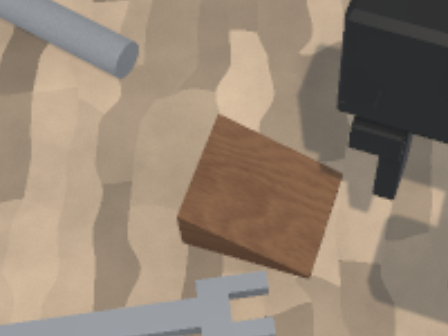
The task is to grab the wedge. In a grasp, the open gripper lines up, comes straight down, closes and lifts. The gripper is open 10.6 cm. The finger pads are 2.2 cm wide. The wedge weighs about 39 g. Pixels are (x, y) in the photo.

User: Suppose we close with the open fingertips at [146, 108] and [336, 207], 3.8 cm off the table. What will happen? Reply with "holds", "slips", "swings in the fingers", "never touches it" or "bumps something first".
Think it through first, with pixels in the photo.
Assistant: Way in: clear.
Between the pads: nothing. They close 0.9 cm short of it.
Answer: never touches it
